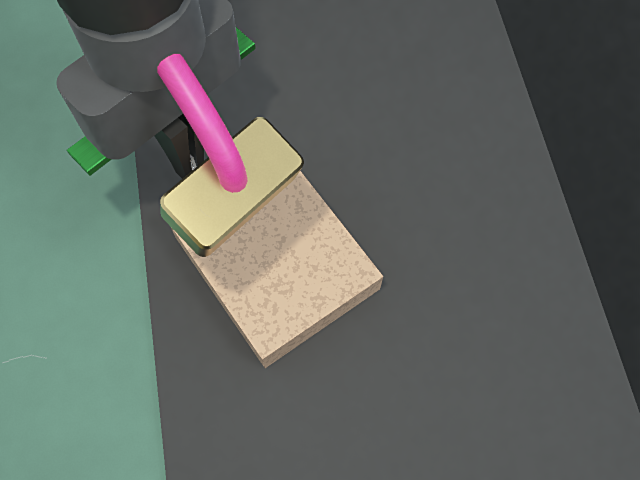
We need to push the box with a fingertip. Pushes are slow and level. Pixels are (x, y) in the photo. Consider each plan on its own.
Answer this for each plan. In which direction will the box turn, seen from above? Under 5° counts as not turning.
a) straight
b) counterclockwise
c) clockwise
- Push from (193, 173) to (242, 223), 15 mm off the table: a
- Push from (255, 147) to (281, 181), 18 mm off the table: c
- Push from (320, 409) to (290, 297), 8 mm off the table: a
